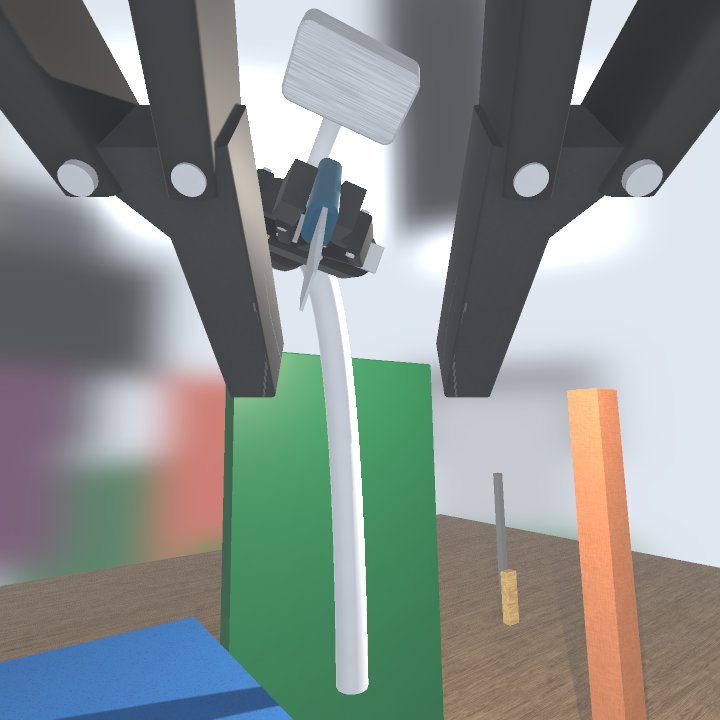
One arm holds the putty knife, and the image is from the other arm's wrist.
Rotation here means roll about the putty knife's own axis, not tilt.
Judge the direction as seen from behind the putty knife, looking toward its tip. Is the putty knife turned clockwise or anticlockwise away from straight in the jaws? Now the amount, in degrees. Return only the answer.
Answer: 3 degrees clockwise

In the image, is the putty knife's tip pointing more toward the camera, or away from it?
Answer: toward
